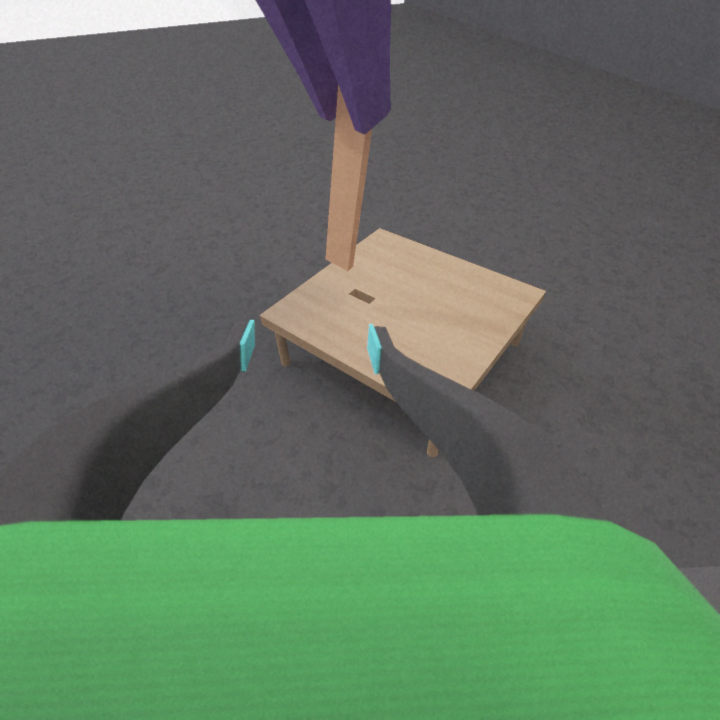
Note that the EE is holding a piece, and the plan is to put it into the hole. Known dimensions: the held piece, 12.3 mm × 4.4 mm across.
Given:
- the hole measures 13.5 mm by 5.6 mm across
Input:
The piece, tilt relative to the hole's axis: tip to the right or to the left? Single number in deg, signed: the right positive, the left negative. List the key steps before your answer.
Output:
Tip at [339, 262]
50 mm back along its center line: [350, 155]
If it were straight, that would be at [331, 148]
The difference has a component of 18.7 px to the right
At about 2.74 px/mm, that's 18.7 / 2.74 = 6.8 mm
Its tail end leans asin(6.8 / 50) = 8° that way, so its tip points to the left
Answer: -8
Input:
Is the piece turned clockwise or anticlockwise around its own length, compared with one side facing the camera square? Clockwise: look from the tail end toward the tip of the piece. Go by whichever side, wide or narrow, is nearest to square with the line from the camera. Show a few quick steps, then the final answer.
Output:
Across its tip, its midline runs from [328, 256] to [350, 269]
Square to the camera, that would run from [325, 261] to [352, 264]
So it's rolled about 32° clockwise
Answer: Clockwise
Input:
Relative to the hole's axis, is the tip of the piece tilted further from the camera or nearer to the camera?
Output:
Further
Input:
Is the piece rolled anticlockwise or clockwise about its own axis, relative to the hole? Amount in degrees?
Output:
Anticlockwise, 3°
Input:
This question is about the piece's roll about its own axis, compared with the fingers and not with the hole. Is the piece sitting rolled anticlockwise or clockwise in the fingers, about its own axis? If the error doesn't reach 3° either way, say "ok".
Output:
Anticlockwise
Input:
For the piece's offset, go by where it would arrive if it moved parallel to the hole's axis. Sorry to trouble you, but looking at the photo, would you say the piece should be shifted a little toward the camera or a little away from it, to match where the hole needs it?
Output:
away
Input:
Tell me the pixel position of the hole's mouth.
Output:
[362, 296]
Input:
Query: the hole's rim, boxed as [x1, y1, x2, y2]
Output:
[348, 288, 376, 304]
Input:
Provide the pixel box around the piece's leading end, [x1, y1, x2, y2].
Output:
[325, 254, 353, 271]
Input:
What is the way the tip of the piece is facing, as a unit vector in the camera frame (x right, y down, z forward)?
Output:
[-0.12, 0.60, 0.79]
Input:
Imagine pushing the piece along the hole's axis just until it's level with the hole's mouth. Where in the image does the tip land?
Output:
[342, 307]
